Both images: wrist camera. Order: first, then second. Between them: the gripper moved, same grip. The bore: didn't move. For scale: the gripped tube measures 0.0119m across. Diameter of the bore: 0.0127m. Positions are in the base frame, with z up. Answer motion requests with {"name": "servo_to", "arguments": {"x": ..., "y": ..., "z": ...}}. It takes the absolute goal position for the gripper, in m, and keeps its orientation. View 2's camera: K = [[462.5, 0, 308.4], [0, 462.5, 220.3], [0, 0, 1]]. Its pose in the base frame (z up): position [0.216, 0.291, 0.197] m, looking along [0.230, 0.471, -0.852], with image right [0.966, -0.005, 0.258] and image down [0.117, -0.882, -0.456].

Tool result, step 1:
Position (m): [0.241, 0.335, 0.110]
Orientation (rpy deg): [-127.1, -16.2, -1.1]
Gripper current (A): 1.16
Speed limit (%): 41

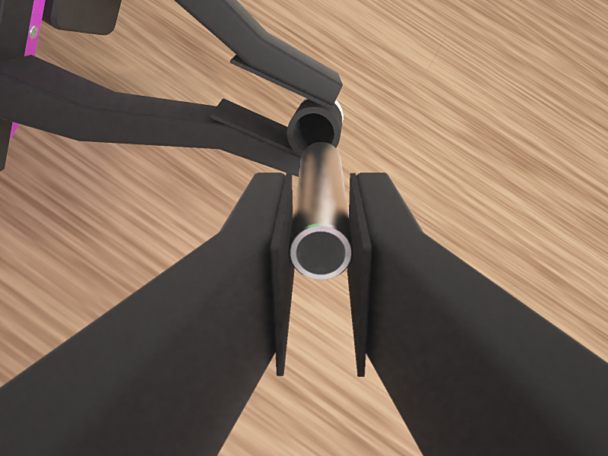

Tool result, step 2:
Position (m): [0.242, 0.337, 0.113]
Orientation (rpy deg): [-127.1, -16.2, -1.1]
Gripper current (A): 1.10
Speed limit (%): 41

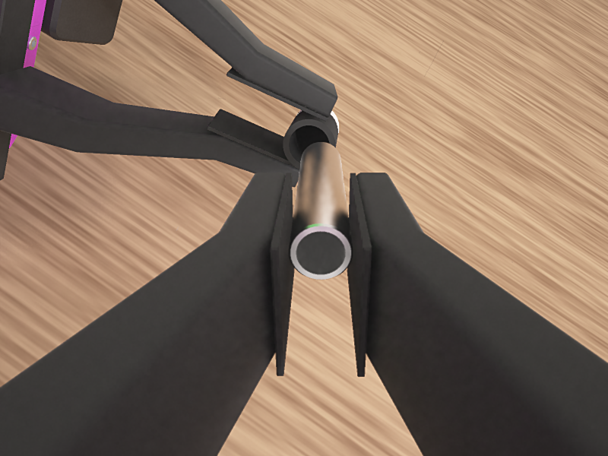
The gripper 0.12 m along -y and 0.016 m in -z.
{"name": "servo_to", "arguments": {"x": 0.242, "y": 0.217, "z": 0.097}}

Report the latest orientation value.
[-127.1, -16.2, -1.1]

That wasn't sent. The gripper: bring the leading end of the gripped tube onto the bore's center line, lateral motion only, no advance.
{"name": "servo_to", "arguments": {"x": 0.237, "y": 0.339, "z": 0.114}}
